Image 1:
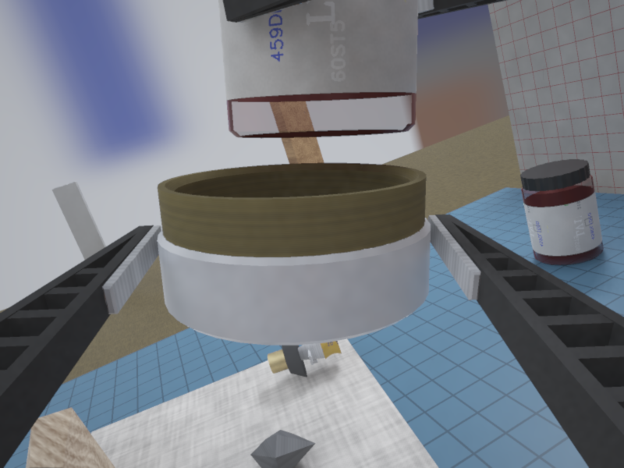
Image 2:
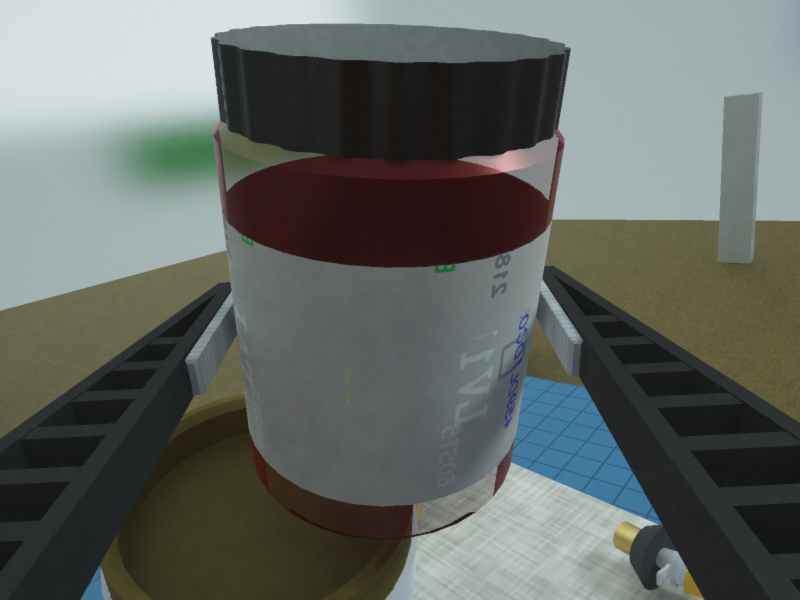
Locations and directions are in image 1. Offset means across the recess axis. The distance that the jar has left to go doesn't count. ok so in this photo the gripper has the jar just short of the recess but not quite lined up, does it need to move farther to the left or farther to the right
farther to the left
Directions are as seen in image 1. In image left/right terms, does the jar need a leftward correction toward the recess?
Yes
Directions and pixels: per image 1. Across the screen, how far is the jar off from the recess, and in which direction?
9.0 mm to the right
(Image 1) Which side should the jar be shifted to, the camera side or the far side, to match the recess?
The camera side, 26.9 mm.
